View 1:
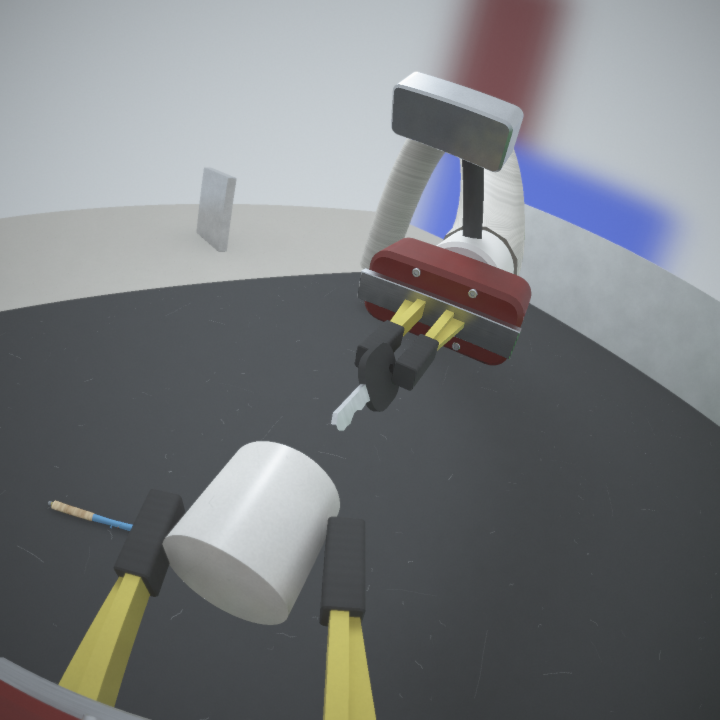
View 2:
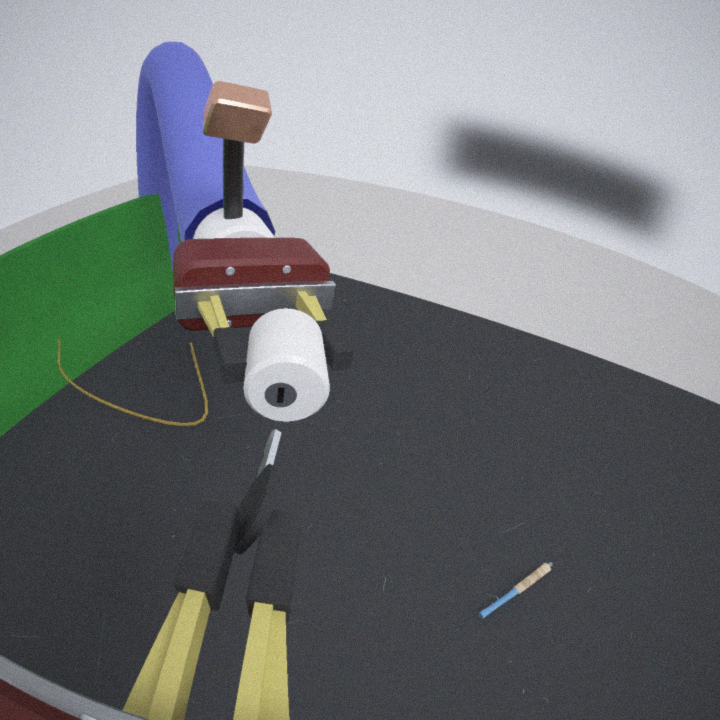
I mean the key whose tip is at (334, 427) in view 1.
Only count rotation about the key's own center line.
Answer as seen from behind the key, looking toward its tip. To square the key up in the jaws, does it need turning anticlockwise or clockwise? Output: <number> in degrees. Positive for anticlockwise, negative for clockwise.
+27

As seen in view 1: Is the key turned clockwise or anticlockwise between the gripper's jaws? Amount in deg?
Anticlockwise, 27 degrees

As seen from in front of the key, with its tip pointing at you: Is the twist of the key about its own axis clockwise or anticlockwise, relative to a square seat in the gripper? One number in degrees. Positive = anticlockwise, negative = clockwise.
+27

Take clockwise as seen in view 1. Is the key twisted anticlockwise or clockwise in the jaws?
Anticlockwise
